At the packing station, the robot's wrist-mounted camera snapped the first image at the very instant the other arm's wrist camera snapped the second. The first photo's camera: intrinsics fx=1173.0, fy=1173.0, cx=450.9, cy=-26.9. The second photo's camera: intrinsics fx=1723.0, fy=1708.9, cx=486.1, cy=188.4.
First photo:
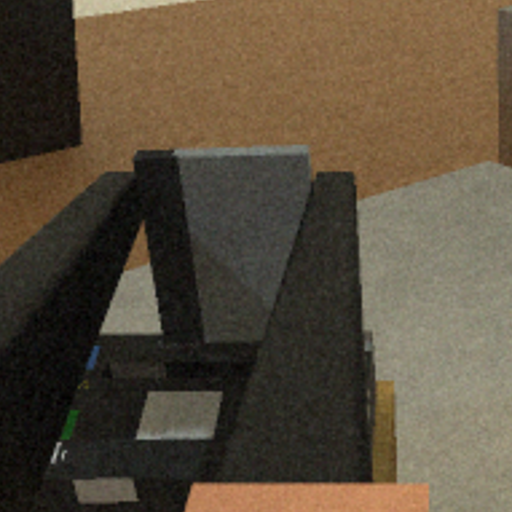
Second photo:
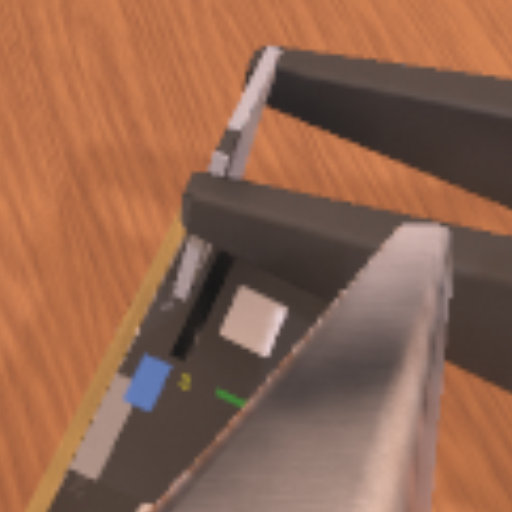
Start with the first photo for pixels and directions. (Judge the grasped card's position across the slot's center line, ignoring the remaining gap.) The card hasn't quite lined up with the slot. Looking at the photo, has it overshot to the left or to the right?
It has overshot to the right.
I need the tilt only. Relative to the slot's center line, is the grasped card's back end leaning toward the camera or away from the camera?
away
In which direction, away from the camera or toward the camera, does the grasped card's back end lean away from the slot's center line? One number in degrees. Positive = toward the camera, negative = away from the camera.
-8
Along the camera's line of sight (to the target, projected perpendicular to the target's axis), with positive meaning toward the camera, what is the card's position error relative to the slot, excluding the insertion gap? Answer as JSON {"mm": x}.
{"mm": -1.2}
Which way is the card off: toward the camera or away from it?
Away from the camera, 1.2 mm.
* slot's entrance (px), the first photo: (187, 369)
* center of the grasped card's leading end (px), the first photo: (246, 337)
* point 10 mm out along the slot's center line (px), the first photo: (178, 321)
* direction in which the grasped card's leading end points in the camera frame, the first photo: [0.04, 0.92, 0.39]
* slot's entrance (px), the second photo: (205, 300)
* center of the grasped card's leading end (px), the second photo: (205, 242)
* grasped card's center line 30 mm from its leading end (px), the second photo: (246, 108)
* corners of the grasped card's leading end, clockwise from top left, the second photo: (224, 188), (237, 193), (185, 301), (172, 296)
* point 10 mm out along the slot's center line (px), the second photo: (227, 261)
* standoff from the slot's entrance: 2.4 mm
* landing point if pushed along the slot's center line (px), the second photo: (200, 252)
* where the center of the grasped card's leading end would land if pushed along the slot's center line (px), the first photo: (248, 349)
